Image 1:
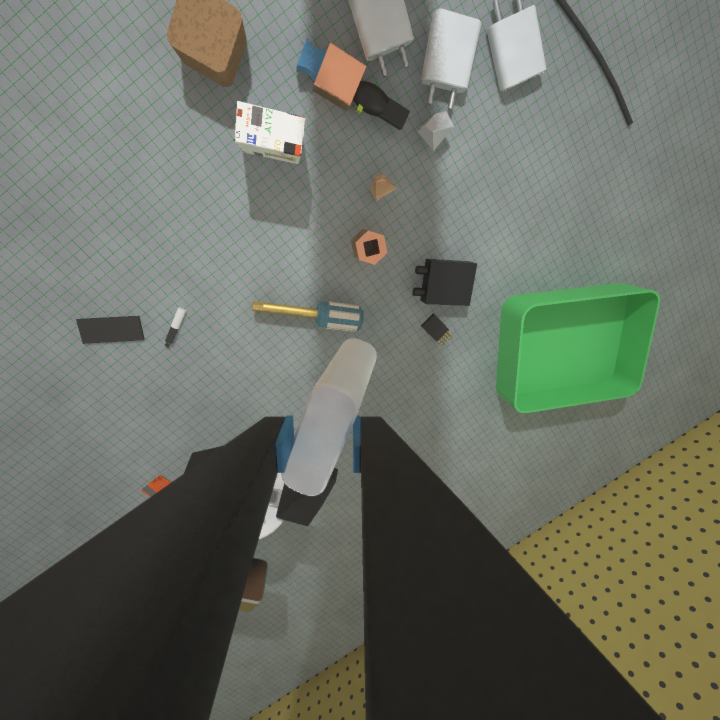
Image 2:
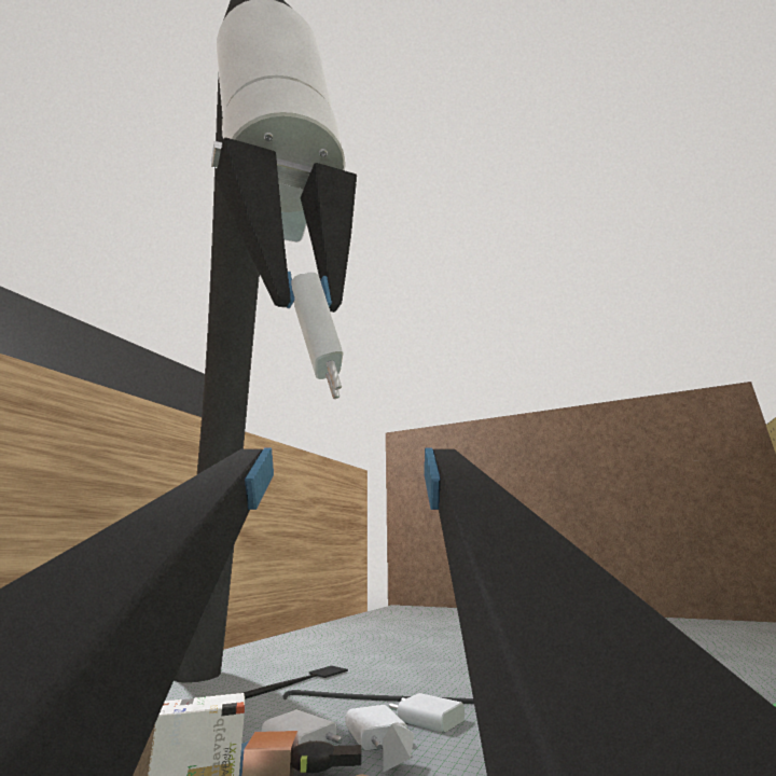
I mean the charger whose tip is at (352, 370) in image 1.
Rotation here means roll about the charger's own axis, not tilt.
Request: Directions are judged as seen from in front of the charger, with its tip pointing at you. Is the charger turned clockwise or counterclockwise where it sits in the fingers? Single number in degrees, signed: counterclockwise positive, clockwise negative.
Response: 21
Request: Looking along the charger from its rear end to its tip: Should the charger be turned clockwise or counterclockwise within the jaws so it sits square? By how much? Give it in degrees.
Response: counterclockwise, 21°
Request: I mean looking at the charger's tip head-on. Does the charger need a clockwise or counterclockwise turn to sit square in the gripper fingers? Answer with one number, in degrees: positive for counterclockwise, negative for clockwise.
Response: -21
